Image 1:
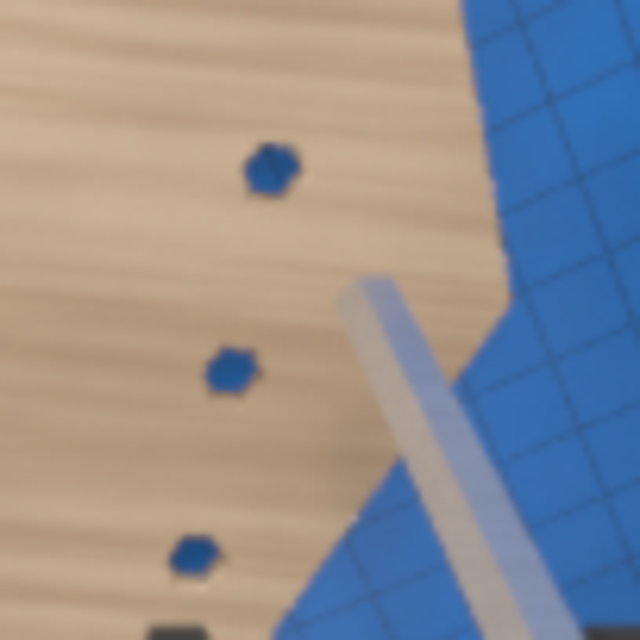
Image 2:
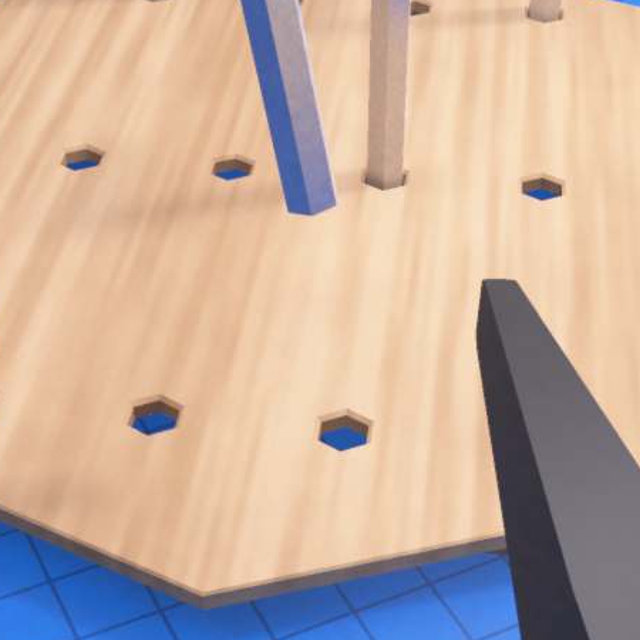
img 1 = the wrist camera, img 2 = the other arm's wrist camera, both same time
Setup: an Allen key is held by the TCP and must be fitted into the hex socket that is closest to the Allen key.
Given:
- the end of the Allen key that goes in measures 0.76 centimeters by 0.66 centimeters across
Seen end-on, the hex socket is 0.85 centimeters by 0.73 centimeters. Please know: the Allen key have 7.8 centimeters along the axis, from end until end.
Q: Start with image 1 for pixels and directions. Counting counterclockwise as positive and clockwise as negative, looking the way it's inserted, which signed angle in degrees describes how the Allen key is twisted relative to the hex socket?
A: 6°
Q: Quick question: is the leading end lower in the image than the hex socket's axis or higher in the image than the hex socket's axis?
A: Lower
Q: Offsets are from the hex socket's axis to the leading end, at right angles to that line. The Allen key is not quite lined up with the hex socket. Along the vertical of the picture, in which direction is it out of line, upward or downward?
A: Downward
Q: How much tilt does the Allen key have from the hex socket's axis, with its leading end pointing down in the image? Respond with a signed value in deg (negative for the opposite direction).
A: -11
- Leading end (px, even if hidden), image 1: (367, 300)
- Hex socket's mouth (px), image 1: (275, 172)
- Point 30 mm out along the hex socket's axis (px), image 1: (347, 236)
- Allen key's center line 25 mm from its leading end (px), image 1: (429, 426)
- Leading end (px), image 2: (313, 204)
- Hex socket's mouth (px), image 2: (343, 429)
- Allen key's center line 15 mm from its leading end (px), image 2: (291, 103)
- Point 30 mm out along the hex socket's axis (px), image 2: (345, 265)
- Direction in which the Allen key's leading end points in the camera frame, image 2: [0.18, 0.80, 0.57]
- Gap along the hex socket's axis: 4.0 cm
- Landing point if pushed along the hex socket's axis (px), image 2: (313, 427)
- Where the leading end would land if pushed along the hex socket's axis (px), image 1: (268, 205)
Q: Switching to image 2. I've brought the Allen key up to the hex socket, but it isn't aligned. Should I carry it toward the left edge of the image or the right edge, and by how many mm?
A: The right edge, 4 mm
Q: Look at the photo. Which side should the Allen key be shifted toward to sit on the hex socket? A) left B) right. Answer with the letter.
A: B
